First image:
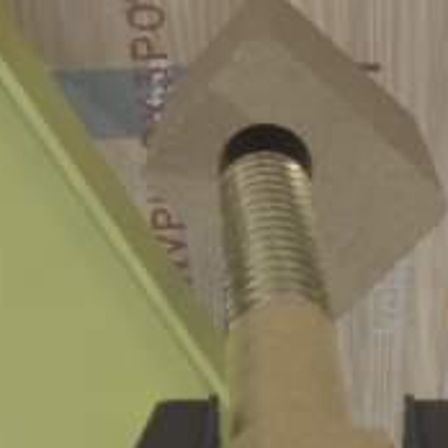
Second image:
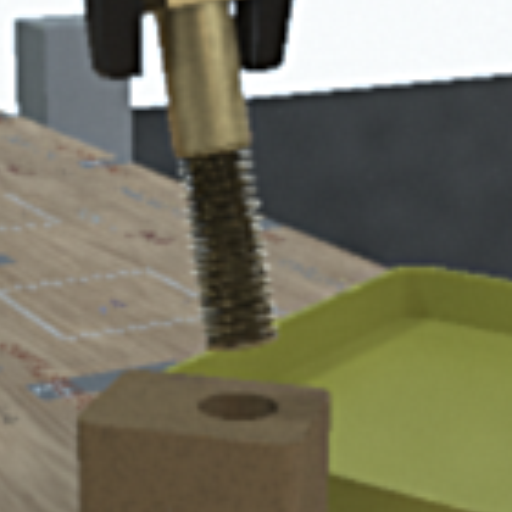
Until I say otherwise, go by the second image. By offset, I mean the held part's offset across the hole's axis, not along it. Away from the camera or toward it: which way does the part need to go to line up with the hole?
away
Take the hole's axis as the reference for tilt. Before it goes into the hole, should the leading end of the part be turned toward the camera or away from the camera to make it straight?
away
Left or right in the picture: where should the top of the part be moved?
Right
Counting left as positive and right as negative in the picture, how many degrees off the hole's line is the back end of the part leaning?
9°
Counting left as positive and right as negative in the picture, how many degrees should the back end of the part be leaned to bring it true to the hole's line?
-9°
